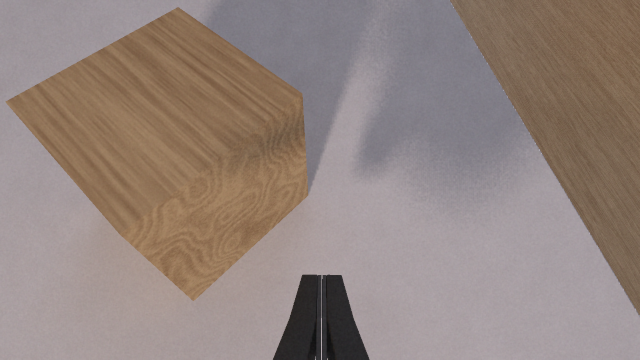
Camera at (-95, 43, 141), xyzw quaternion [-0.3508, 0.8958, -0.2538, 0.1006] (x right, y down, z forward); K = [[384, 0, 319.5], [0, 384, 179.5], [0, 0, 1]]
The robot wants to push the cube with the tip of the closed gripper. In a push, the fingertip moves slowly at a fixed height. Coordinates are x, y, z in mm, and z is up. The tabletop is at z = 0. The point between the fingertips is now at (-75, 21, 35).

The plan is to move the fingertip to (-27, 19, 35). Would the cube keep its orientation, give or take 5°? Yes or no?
Yes
